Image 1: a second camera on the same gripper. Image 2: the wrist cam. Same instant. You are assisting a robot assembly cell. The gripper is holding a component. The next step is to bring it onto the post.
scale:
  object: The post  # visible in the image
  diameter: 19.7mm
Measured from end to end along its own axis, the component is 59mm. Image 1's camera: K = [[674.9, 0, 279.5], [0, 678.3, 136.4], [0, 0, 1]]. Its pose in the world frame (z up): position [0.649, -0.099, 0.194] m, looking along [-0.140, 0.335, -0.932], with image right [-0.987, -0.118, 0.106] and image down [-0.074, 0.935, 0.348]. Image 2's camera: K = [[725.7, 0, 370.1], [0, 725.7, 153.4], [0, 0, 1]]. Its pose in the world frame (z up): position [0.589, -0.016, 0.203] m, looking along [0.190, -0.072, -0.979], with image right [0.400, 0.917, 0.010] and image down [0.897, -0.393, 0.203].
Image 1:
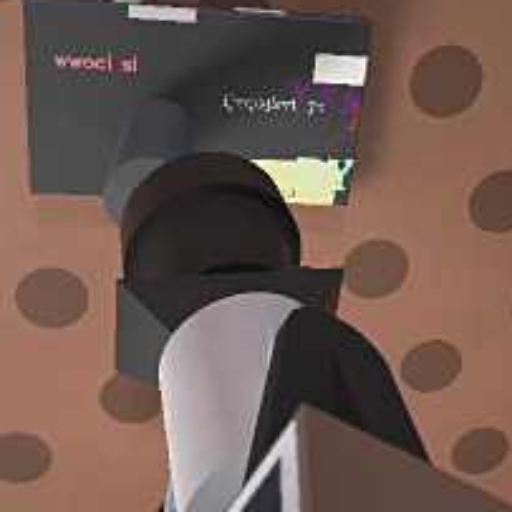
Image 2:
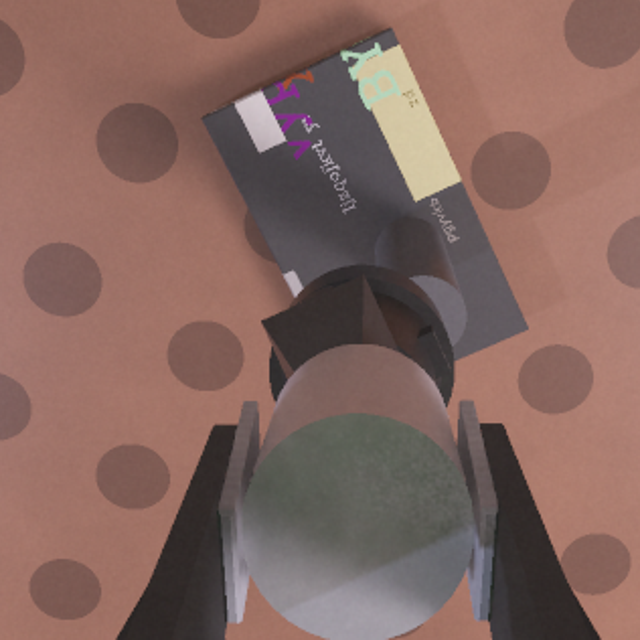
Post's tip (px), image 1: (147, 198)
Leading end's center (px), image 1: (204, 225)
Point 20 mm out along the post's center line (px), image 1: (139, 241)
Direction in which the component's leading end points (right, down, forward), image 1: [-0.25, -0.41, 0.88]
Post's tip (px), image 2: (422, 317)
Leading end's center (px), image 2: (362, 348)
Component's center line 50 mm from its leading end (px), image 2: (358, 485)
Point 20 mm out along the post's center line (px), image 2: (430, 361)
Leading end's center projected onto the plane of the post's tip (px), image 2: (362, 286)
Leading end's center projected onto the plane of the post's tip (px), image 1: (204, 164)
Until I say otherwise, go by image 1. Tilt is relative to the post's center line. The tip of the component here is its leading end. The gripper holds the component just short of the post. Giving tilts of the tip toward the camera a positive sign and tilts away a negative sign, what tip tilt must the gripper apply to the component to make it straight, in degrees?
-3°
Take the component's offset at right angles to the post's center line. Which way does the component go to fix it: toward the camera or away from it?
Away from the camera, 9.4 mm.
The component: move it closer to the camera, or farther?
Farther
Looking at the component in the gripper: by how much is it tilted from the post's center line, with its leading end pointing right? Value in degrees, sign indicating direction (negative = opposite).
-9
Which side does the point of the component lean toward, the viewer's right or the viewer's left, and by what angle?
The viewer's left, 9°
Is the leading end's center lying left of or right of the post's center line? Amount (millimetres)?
Right, 12.0 mm
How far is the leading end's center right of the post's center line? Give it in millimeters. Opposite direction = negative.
12.0
